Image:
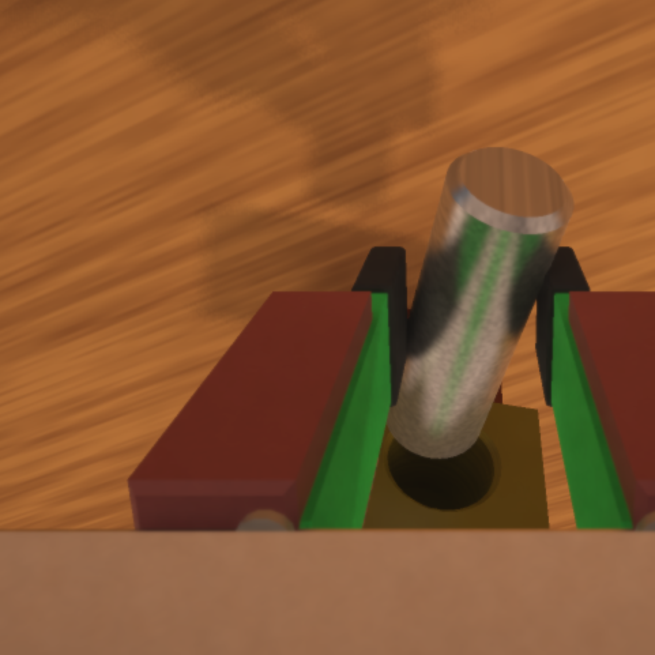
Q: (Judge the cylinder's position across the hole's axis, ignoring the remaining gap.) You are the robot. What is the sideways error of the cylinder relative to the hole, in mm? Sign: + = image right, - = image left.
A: -5.4 mm
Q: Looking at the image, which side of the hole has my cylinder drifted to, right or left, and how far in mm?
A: Left, 5.4 mm
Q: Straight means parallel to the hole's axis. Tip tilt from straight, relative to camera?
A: 5° away from the camera.
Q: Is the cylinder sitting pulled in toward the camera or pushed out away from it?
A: Pushed out away from the camera, 1.9 mm.
